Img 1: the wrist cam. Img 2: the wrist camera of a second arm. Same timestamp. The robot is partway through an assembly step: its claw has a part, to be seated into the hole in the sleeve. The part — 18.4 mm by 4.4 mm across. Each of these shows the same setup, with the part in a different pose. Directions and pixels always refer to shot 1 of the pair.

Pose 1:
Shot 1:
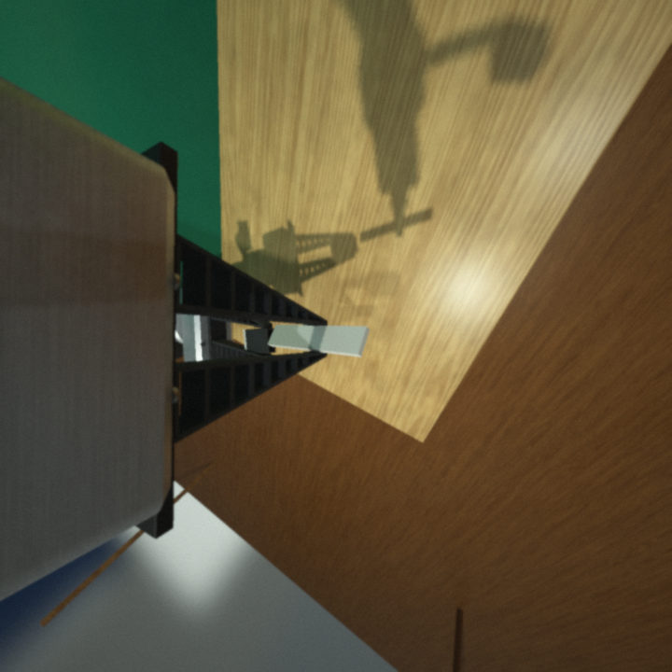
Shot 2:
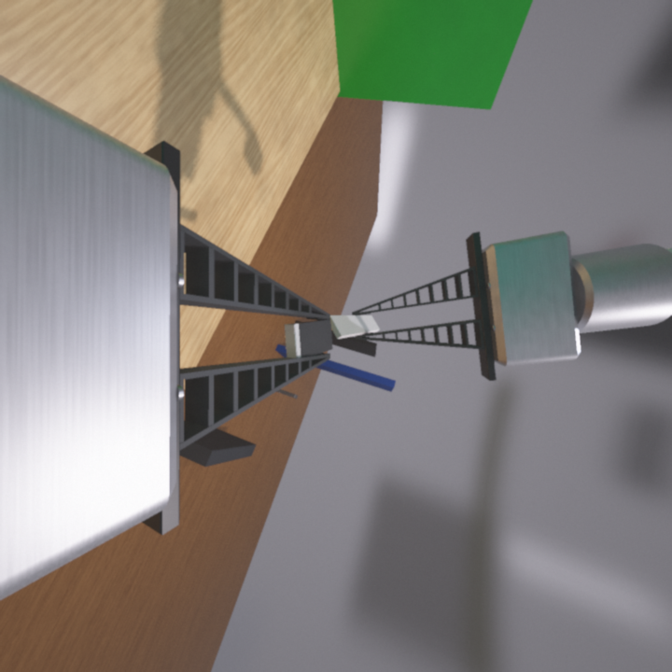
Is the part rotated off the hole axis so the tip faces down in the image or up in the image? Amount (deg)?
up, 3°

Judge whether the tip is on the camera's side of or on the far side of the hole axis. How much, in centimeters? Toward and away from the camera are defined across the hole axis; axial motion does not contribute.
camera's side, 0.22 cm

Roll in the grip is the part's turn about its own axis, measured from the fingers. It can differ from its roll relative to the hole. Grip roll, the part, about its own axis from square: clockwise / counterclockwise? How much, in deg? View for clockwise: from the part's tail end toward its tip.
clockwise, 25°

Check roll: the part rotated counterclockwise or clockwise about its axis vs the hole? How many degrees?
clockwise, 30°
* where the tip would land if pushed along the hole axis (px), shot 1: [269, 335]

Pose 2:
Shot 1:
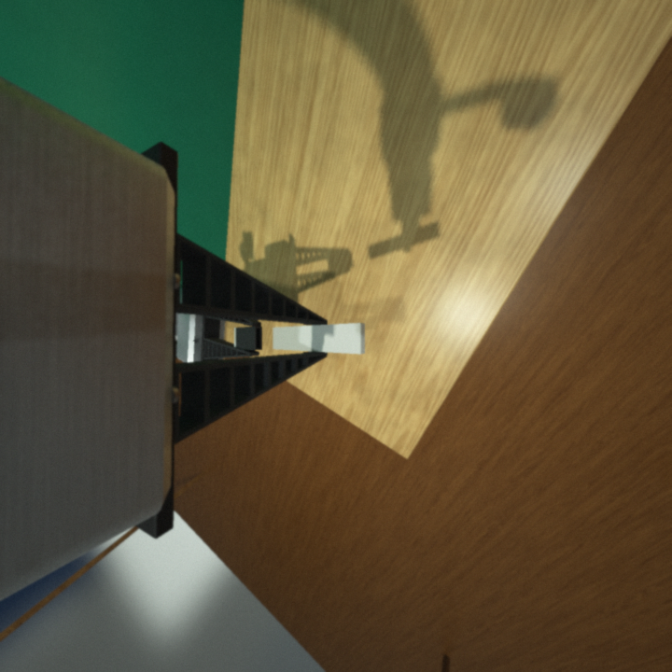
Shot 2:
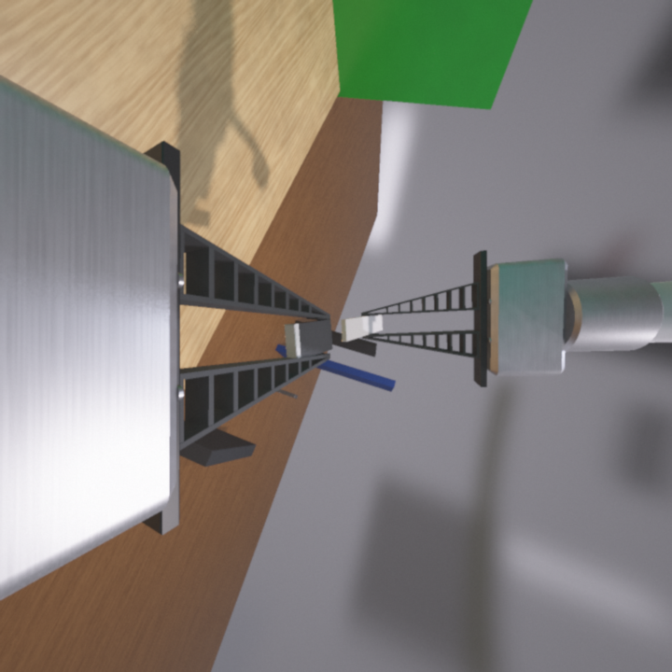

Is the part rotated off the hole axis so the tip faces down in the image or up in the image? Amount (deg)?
0°

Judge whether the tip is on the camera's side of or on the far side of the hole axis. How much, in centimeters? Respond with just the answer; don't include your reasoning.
0.00 cm

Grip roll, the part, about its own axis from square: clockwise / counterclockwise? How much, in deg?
0°

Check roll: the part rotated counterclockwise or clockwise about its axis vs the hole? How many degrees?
0°
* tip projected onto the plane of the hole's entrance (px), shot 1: [258, 338]

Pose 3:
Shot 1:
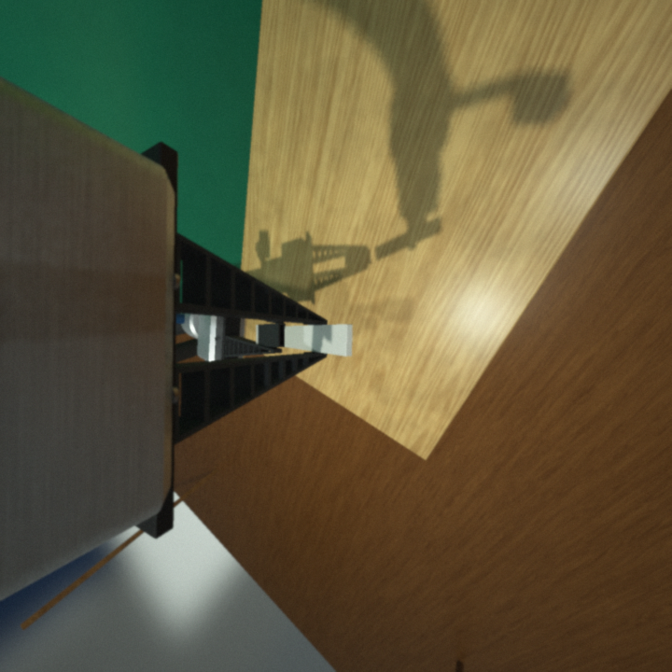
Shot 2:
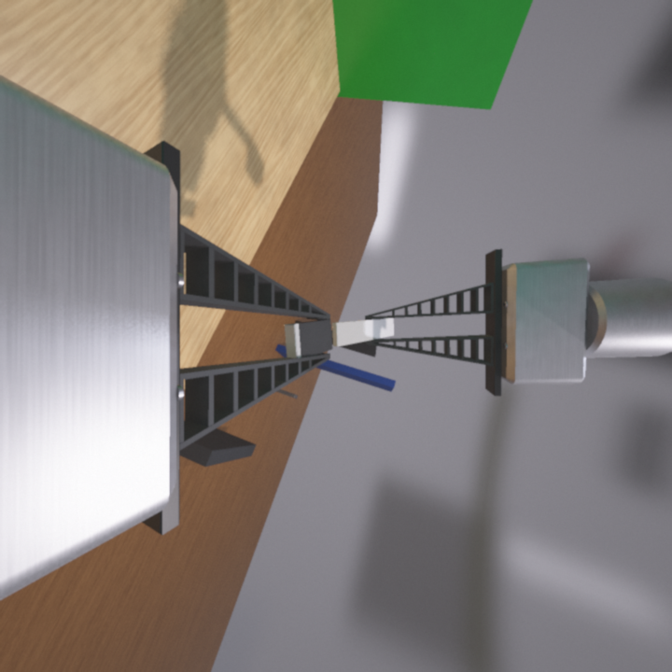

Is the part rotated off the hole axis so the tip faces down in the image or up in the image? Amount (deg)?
up, 1°

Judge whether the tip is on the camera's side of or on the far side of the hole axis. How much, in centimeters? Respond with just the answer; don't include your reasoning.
camera's side, 0.10 cm

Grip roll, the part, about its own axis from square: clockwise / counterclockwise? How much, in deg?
0°

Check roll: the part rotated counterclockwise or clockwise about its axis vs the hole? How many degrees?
0°
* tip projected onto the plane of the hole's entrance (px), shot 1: [281, 336]

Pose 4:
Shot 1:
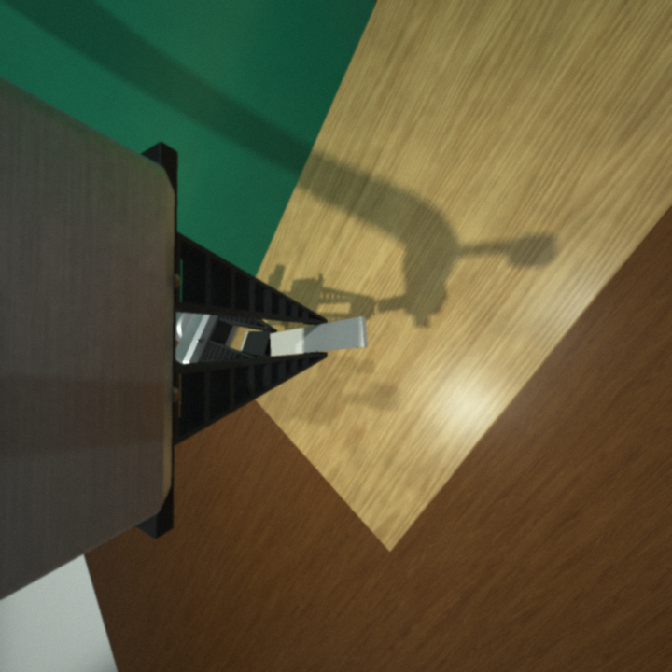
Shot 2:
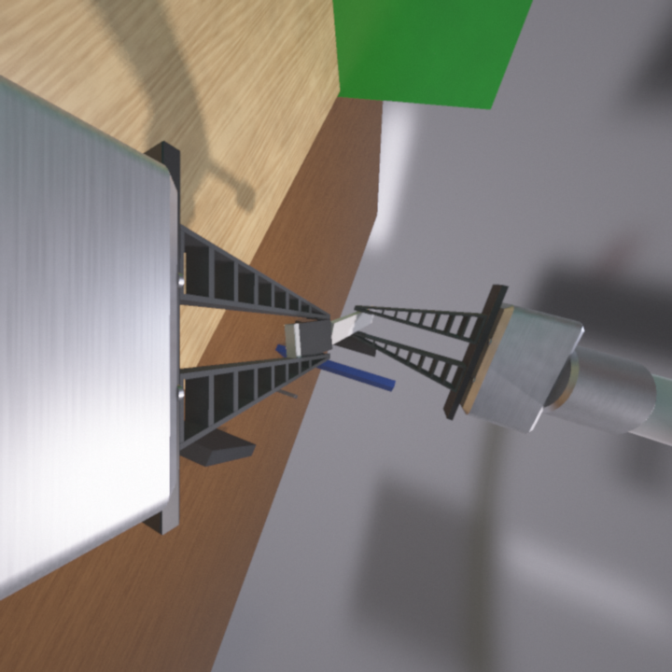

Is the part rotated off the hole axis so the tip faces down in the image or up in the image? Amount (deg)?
down, 6°

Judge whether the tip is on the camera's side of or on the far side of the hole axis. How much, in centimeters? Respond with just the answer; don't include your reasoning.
0.00 cm

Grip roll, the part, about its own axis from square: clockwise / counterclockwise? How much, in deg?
0°

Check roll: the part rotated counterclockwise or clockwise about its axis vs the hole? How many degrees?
counterclockwise, 20°
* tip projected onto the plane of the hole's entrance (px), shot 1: [270, 344]
